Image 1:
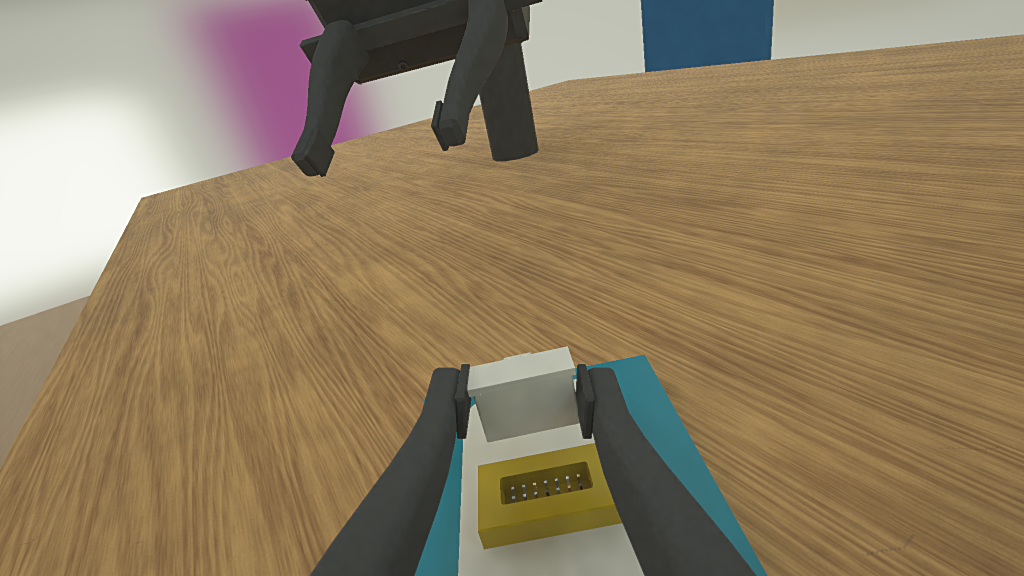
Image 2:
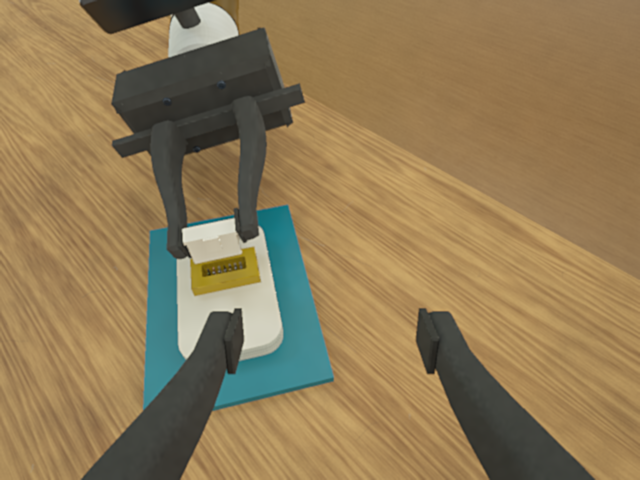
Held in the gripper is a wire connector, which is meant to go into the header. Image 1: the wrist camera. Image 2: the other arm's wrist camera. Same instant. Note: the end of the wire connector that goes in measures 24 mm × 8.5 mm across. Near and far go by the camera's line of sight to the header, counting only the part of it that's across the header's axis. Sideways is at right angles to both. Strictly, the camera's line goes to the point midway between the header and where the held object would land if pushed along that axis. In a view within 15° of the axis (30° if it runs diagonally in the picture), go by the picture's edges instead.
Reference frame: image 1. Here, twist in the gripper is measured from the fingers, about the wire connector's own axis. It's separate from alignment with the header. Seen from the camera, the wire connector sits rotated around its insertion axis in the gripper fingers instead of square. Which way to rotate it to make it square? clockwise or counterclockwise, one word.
clockwise
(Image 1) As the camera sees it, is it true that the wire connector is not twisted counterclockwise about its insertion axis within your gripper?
No
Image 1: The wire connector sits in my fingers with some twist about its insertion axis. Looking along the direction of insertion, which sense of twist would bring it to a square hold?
Clockwise
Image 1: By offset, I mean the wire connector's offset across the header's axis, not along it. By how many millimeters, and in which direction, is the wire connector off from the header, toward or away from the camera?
4.3 mm away from the camera
